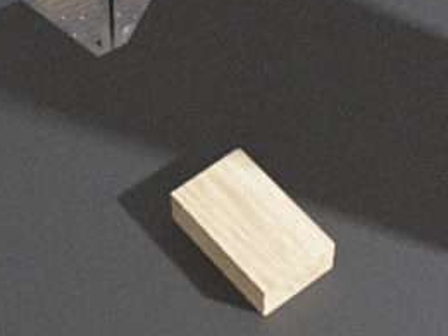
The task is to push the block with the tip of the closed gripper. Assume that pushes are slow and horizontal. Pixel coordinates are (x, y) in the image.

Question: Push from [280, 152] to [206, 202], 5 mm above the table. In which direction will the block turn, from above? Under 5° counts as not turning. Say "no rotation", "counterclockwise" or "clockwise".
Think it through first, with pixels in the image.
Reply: In the image, it goes mostly left.
The center of mass is at [251, 230]. Projected to the push's height, it's at [251, 236].
The push's line passes above the center of mass.
Pushing left, above the center of mass, turns it counterclockwise.
Answer: counterclockwise
